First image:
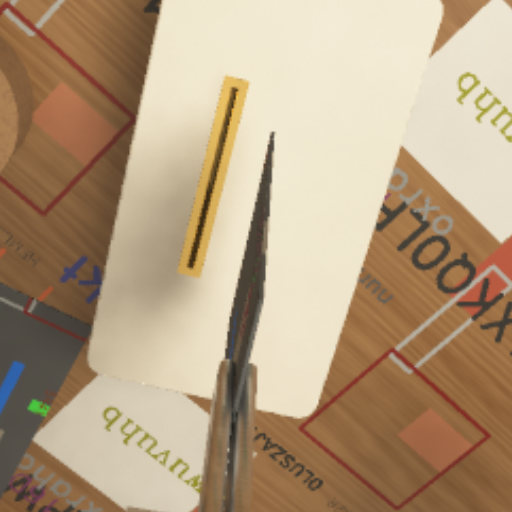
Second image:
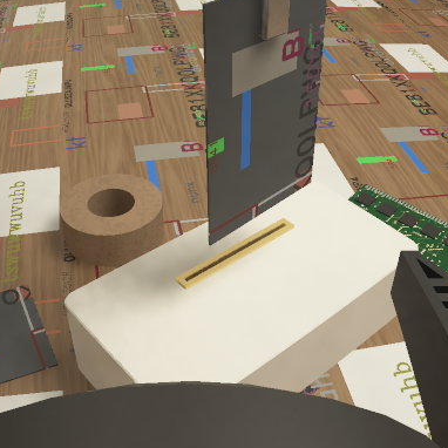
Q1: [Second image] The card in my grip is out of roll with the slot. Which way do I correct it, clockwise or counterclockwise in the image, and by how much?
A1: Clockwise, by 2.4°.

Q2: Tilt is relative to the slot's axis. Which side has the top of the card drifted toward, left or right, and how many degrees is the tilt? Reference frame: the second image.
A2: Left, 1.7°

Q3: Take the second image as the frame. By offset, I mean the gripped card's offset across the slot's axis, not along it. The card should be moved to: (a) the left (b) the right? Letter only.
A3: a

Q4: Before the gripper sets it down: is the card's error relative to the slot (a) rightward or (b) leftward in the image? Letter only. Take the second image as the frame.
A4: a

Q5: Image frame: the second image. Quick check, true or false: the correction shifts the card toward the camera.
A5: False

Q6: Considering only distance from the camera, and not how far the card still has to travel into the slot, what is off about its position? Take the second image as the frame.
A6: It is too close to the camera

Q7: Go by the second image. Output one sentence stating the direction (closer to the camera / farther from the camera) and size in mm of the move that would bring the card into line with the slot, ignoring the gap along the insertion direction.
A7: Move it 8.7 mm farther from the camera.
